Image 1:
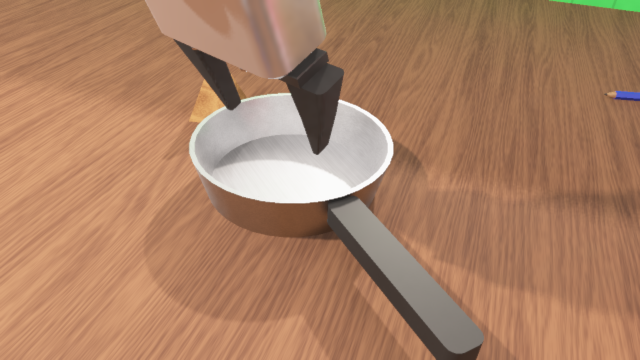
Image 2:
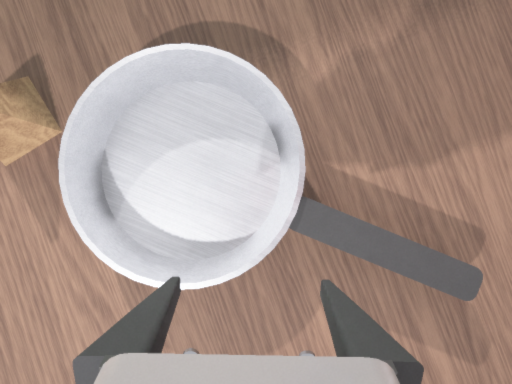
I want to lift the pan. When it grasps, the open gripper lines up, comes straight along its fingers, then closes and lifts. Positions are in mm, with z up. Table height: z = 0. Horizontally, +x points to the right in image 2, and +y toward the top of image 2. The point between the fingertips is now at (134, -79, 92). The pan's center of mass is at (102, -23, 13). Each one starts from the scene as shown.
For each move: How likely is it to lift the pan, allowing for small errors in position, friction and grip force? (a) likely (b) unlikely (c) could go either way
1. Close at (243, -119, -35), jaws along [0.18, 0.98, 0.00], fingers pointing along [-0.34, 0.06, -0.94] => b
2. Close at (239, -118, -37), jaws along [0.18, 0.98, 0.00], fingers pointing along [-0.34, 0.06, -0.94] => b
